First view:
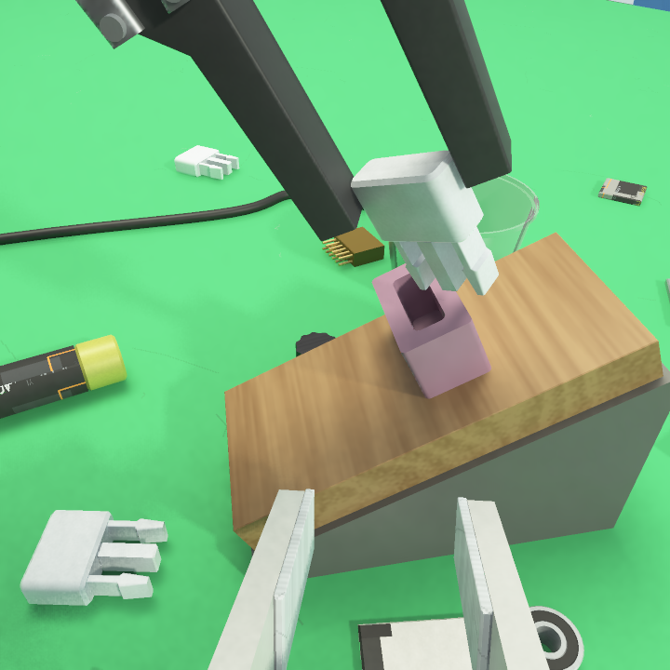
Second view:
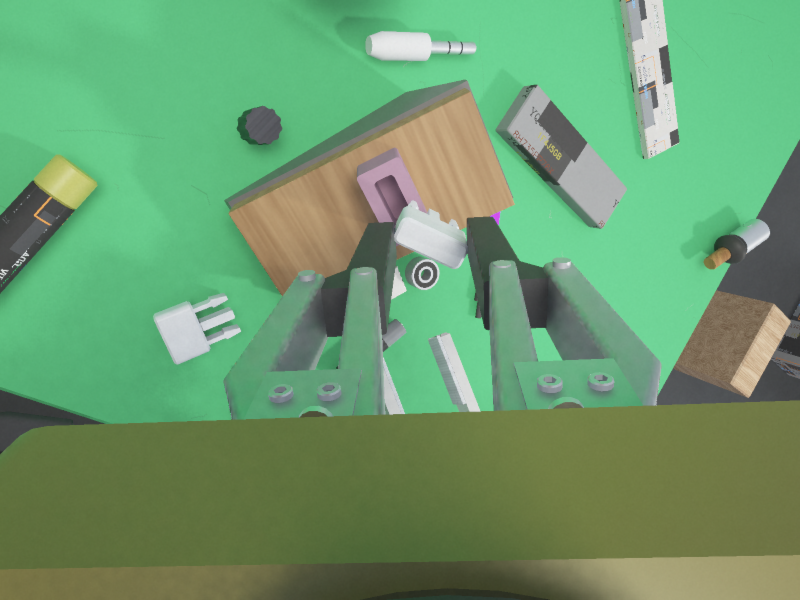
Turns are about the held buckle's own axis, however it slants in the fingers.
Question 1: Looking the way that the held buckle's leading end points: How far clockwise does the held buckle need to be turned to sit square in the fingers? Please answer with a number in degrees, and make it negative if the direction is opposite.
-29
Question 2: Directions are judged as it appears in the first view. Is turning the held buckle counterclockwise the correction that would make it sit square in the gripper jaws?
Yes
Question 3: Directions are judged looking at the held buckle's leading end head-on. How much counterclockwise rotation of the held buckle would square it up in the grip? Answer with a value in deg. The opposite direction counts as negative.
-29
